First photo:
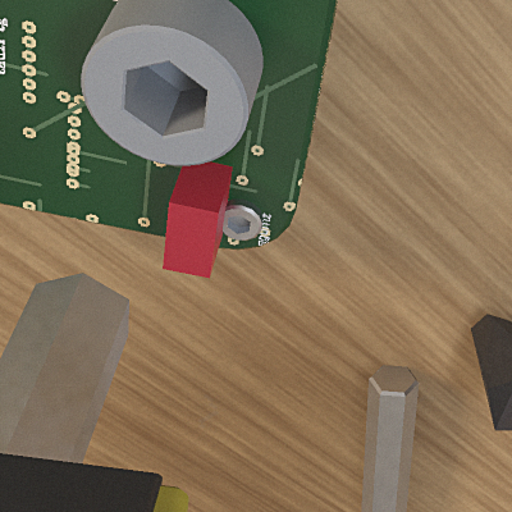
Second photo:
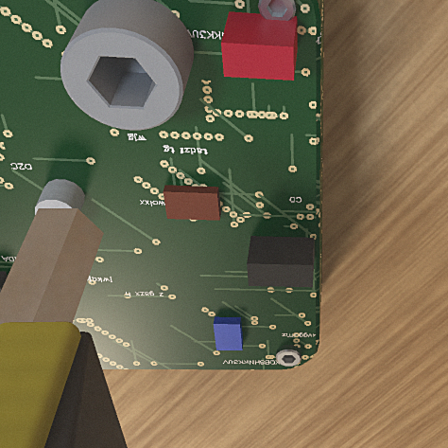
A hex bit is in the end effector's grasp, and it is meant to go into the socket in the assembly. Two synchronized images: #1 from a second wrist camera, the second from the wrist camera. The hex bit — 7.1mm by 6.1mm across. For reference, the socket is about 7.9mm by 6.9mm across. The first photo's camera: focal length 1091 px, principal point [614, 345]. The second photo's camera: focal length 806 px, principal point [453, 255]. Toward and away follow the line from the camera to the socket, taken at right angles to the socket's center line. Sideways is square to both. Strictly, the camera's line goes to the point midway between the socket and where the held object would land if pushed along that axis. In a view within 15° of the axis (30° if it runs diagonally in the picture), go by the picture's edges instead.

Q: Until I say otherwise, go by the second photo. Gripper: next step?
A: It's lined up and straight, so push it straight in.
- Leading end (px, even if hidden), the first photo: [84, 306]
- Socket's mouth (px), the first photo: [165, 101]
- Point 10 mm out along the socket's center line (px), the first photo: [139, 162]
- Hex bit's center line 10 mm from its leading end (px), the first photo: [43, 405]
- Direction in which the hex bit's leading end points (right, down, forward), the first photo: [-0.09, -0.67, 0.73]
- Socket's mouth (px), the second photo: [122, 83]
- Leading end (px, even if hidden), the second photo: [67, 229]
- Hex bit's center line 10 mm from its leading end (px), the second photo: [37, 303]
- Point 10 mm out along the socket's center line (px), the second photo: [103, 128]
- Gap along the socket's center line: 28 mm
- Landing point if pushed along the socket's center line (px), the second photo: [126, 82]
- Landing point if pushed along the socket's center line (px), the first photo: [166, 106]
